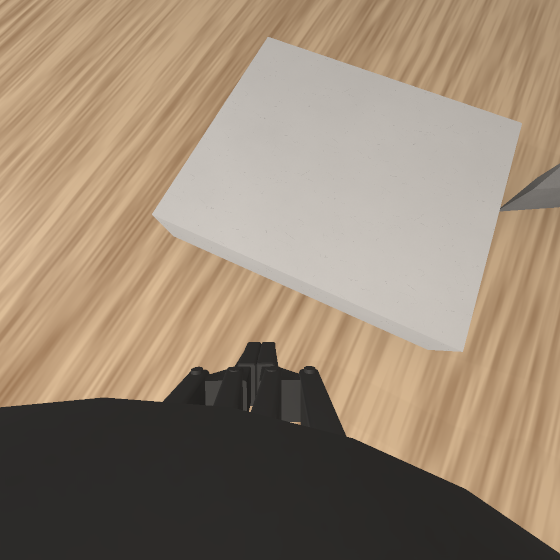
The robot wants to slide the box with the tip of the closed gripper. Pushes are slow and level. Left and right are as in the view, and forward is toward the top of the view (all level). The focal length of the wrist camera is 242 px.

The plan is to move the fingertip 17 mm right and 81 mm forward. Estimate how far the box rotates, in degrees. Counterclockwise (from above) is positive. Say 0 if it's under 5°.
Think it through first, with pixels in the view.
The push goes from (261, 358) to (289, 231).
In the view, it goes mostly up.
The center of mass is at (341, 181).
The push's line passes left of the center of mass.
Pushing up, left of the center of mass, turns it clockwise.
Answer: -7

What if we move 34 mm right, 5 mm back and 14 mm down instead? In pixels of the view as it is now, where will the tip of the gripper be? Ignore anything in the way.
(315, 364)

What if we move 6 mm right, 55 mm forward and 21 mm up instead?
(270, 257)

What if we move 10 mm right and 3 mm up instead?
(279, 357)

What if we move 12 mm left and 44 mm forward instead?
(244, 285)

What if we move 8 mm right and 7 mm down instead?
(275, 357)

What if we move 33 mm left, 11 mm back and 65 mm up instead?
(142, 409)

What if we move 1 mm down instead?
(262, 357)
